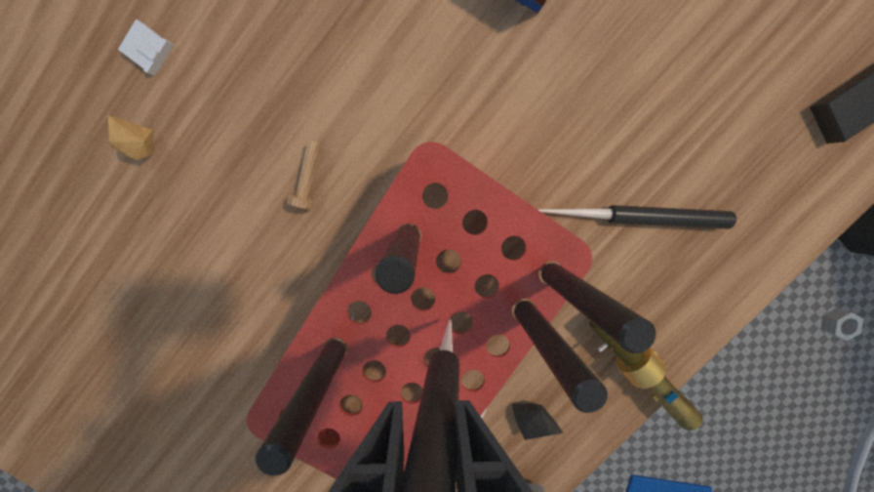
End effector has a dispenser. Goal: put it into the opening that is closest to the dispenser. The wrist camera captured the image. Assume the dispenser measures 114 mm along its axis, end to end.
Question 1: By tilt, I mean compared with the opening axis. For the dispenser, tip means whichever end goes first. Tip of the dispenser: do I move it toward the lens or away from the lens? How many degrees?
Toward the lens, 4°
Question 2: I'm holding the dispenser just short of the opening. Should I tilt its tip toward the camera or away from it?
Toward the camera.
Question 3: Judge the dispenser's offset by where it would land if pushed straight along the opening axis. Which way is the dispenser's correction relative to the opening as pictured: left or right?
Right
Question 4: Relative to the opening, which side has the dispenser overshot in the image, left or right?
Left
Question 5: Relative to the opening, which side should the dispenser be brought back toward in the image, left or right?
Right
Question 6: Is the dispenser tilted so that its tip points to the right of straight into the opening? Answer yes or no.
yes
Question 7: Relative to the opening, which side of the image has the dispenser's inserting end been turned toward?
Right
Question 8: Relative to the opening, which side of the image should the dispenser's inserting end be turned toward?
Left
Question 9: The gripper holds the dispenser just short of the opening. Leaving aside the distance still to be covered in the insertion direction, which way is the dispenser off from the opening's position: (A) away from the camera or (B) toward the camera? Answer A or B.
B
